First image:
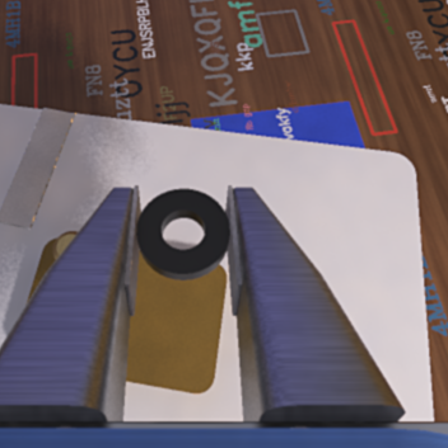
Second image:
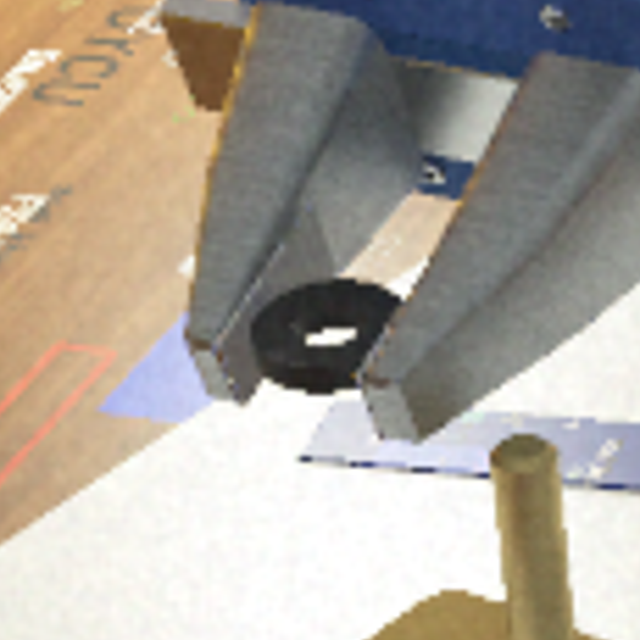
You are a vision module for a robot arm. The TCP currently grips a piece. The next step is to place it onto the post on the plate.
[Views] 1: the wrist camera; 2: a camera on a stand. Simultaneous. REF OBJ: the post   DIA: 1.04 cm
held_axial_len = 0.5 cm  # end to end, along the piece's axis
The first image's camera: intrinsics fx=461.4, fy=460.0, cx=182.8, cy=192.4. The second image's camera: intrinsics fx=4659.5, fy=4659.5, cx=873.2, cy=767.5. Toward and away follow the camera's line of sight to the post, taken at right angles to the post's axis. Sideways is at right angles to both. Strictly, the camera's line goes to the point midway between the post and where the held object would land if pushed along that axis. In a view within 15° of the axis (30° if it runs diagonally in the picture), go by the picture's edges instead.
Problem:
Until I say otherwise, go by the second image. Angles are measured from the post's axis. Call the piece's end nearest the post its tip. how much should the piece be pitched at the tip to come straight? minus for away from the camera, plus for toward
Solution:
+4°
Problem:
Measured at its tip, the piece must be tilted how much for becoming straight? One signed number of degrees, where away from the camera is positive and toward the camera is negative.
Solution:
-4°
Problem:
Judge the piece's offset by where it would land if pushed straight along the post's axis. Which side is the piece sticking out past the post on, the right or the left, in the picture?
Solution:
left
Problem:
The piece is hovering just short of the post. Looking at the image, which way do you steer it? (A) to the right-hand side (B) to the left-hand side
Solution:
A
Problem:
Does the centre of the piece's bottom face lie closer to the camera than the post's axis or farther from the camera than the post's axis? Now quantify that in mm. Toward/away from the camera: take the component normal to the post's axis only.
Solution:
farther, 18 mm
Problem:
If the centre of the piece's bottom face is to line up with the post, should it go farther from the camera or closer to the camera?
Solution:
closer
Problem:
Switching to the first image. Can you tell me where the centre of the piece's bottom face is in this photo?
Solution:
[183, 237]
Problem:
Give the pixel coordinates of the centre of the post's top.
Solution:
[69, 246]
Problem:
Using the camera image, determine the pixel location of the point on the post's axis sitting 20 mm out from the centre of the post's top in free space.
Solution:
[51, 220]
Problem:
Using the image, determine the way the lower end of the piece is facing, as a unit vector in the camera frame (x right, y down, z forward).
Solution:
[0.02, 0.49, 0.87]
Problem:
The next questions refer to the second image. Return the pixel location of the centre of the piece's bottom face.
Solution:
[334, 350]
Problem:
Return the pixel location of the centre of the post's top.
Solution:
[522, 446]
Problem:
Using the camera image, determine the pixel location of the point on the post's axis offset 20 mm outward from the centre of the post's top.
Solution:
[510, 328]
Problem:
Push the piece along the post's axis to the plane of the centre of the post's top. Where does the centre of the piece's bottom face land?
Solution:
[341, 404]
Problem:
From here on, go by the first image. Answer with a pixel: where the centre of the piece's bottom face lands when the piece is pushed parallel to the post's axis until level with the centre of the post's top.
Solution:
[183, 247]
